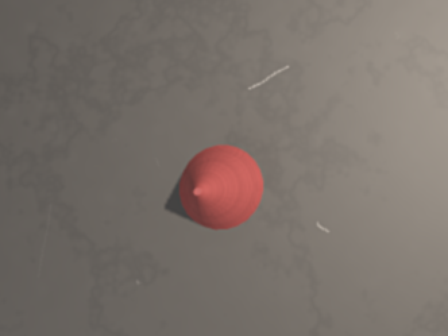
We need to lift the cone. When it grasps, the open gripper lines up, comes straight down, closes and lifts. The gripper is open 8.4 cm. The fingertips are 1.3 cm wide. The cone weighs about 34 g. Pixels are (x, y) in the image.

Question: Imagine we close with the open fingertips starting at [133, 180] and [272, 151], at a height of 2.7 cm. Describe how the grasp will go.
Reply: It slips out of the fingers as they lift.
